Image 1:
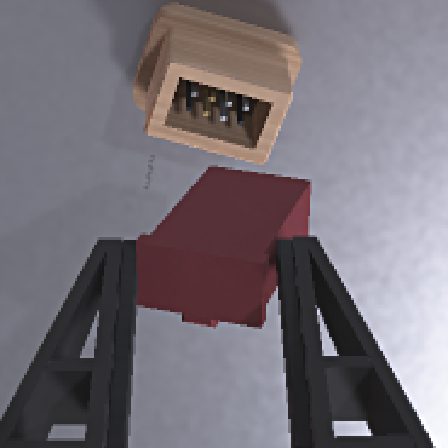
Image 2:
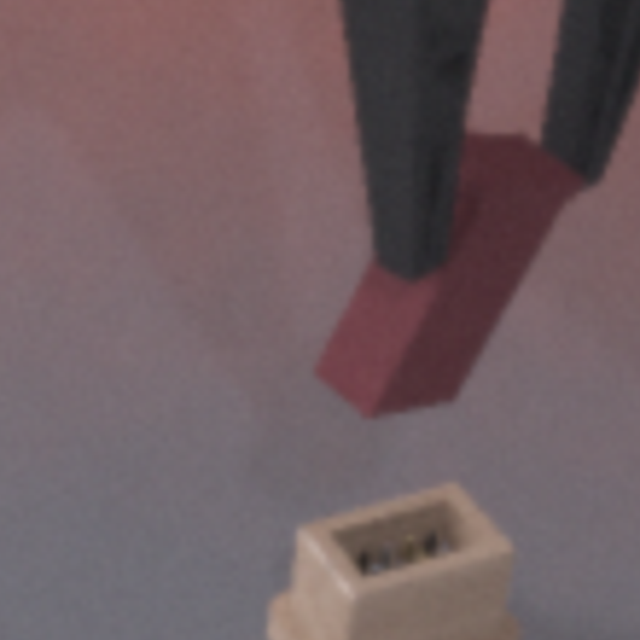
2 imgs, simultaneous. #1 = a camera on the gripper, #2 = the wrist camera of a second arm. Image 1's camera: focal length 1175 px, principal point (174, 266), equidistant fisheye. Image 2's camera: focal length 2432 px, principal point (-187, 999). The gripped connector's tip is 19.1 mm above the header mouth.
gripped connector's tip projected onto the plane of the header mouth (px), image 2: (362, 552)

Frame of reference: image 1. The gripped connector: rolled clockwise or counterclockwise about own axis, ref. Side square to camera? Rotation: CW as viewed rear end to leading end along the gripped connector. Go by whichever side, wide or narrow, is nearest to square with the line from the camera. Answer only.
counterclockwise
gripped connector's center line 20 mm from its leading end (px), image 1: (208, 270)
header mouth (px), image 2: (406, 537)
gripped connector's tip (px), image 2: (382, 389)
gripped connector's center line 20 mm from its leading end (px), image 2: (486, 196)

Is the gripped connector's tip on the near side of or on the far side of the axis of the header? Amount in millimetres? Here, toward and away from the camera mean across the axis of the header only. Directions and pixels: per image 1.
far side, 2 mm
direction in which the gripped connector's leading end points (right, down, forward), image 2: [-0.30, 0.68, 0.67]

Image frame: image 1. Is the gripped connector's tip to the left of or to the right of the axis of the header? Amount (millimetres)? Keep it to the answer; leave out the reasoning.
right, 5 mm

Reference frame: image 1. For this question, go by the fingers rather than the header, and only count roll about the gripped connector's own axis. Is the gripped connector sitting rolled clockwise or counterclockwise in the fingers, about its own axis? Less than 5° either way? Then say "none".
none
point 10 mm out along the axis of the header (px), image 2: (418, 455)
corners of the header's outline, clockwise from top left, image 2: (327, 532), (447, 498), (486, 543), (364, 578)

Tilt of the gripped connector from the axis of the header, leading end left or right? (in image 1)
right

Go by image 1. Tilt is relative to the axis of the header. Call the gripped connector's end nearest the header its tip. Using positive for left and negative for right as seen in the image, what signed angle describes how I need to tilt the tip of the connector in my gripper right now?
19°

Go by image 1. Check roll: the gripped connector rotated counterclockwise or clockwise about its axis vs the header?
counterclockwise

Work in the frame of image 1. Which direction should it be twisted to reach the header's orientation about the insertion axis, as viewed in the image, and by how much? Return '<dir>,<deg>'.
clockwise,18
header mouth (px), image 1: (218, 114)
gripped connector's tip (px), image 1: (260, 199)
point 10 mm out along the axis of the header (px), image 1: (219, 152)

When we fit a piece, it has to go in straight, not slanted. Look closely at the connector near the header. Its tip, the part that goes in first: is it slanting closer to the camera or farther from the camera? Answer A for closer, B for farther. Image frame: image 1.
B

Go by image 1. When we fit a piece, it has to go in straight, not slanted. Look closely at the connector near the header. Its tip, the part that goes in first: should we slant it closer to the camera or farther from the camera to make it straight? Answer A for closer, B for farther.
A
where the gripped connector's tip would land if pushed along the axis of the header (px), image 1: (253, 122)

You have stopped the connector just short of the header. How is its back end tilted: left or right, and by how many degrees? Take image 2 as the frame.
Right, 20°

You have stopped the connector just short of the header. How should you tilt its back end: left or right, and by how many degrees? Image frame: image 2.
Left, 20°
